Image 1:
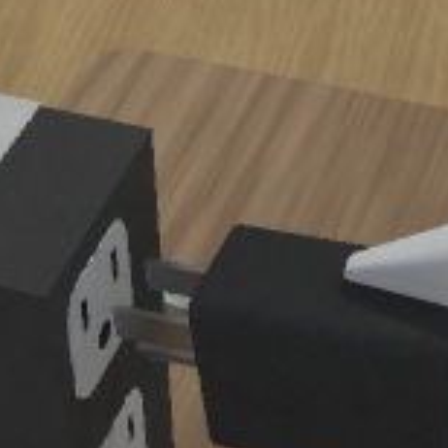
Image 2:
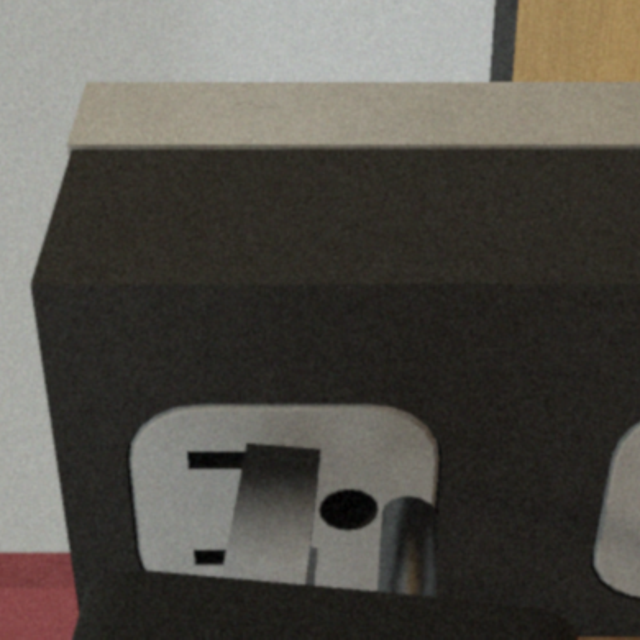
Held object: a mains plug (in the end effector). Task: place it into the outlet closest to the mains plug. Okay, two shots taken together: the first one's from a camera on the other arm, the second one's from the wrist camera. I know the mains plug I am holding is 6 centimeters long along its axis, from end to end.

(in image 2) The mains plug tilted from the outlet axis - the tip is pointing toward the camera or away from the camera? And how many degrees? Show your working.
Tip at [342, 504]
10 mm back along its center line: [333, 601]
If it were straight, that would be at [346, 598]
The difference has a component of 3.3 px away from the camera
At about 8.25 px/mm, that's 3.3 / 8.25 = 0.4 mm
Its rear end leans asin(0.4 / 10) = 2° that way, so its tip points toward the camera
=> toward, 2°
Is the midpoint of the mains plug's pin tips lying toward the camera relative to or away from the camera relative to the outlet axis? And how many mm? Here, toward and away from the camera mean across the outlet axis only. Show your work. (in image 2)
Image 2: tip at [342, 504], outlet at [284, 510]
Image 1: tip at [135, 317], outlet at [102, 310]
Let g be the gap along the axis, d the offset away from image 2's camera, and s the offset to the right in image 2
s ≈ 5.1 mm
In image 2 it looks -0.5 mm out along the axis: 0.73 g + 0.68 d - 0.02 s = -0.5
In image 1 it looks 5.9 mm out along the axis: 0.94 g - 0.21 d + 0.25 s = 5.9
Solving: g = 3.9 mm, d = -4.7 mm
=> toward, 4.7 mm
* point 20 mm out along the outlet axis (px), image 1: [211, 338]
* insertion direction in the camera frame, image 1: [-0.93, -0.21, 0.31]
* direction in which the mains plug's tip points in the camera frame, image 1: [-0.90, -0.15, 0.41]
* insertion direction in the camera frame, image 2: [-0.01, -0.54, 0.84]
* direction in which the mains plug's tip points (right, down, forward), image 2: [0.10, -0.57, 0.81]
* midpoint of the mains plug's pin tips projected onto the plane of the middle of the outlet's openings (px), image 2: [340, 472]
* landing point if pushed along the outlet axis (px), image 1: [115, 312]
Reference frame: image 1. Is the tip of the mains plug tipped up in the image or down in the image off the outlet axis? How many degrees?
down, 2°
